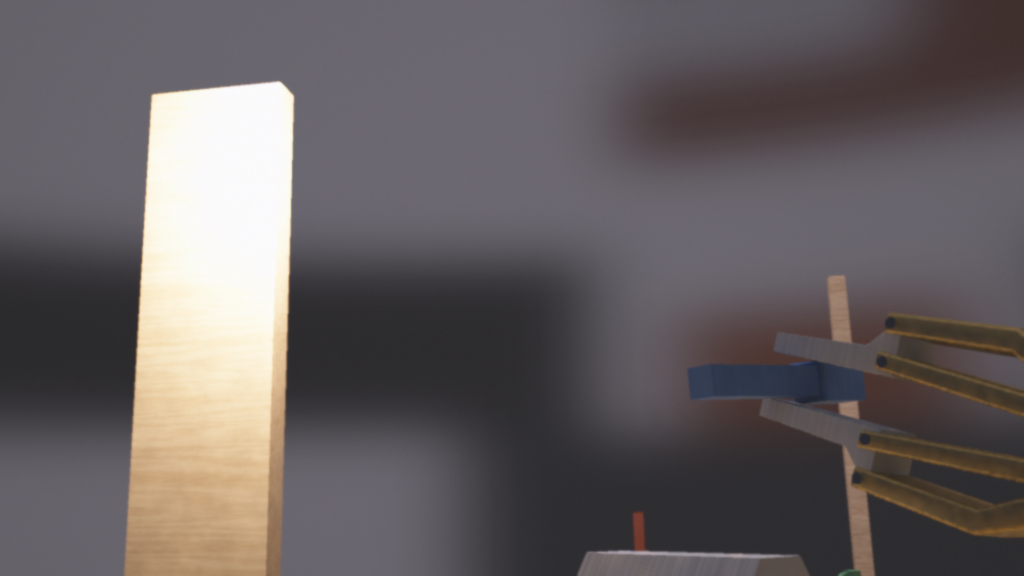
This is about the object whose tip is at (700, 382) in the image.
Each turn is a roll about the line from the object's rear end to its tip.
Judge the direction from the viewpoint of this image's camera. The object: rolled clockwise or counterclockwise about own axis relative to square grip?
counterclockwise
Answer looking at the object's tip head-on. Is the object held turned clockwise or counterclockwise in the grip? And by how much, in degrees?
counterclockwise, 18°
